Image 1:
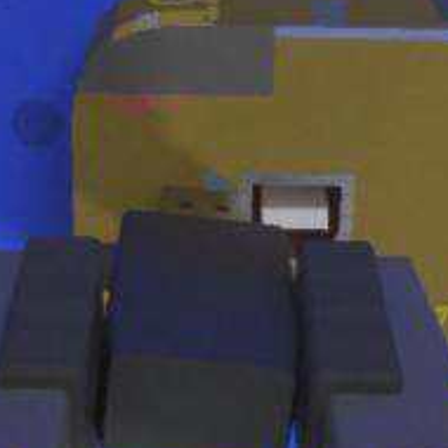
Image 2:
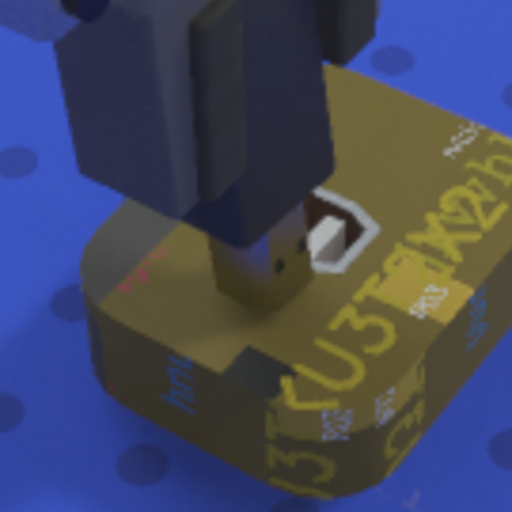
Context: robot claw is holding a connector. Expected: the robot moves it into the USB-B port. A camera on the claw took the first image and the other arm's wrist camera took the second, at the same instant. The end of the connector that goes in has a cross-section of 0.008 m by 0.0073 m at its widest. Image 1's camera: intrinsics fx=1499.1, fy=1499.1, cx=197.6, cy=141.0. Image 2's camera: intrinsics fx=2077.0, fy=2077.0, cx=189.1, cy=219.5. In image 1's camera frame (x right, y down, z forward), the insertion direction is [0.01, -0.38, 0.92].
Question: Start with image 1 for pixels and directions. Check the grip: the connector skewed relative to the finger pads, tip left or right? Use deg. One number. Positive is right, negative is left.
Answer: 0
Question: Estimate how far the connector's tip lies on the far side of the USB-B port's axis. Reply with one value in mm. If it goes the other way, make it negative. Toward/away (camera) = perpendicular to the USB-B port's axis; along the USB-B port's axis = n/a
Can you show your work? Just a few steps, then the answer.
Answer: Image 1: tip at [199, 224], USB-B port at [295, 222]
Image 2: tip at [269, 283], USB-B port at [319, 231]
Let g be the gap along the axis, d the offset away from image 1's camera, and s the offset to the right in image 1
s ≈ -9.4 mm
In image 1 it looks -0.9 mm out along the axis: 0.43 g + 0.9 d + 0.07 s = -0.9
In image 2 it looks -5.2 mm out along the axis: 0.7 g - 0.35 d + 0.62 s = -5.2
Solving: g = 0.6 mm, d = -0.6 mm
So: -0.6
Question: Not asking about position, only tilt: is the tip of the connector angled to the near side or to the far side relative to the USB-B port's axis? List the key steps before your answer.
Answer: If it were straight, the connector would be seen about 26° from end-on
It's seen about 19° from end-on
Its tail end leans 26 - 19 = 7° to the near side, so its tip points to the far side
So: Far side
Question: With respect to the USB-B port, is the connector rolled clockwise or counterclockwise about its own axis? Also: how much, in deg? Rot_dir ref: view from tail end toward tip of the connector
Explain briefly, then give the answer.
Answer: Across its tip, its midline runs from [158, 219] to [240, 228]
Matched to the USB-B port, that would run from [158, 223] to [240, 224]
So it's rolled about 6° clockwise
So: 6° clockwise
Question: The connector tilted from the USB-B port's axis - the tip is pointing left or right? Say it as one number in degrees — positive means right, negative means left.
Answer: -1
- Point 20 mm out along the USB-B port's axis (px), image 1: [307, 323]
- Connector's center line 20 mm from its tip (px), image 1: [198, 300]
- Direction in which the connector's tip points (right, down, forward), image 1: [0.00, -0.27, 0.96]
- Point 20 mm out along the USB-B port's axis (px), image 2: [318, 89]
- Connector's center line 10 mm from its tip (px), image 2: [257, 210]
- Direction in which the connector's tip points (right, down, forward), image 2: [0.14, 0.74, 0.65]
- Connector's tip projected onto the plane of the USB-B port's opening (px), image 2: [269, 287]
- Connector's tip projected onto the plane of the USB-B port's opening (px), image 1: [199, 221]
